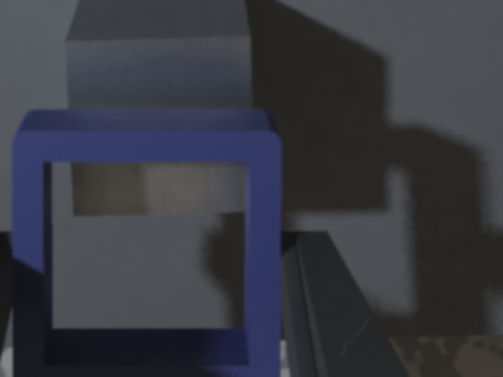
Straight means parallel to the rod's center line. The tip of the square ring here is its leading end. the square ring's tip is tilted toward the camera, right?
no
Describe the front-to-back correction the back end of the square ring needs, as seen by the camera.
Leaning away from the camera
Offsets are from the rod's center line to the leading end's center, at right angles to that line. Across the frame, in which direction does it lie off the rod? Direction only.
left
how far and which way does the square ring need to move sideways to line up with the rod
1 mm right
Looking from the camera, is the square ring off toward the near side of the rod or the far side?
Far side
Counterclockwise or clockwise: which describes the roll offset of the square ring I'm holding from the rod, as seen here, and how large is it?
Clockwise, 2°.
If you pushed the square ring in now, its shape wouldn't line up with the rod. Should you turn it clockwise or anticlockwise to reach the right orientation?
Turn it anticlockwise.
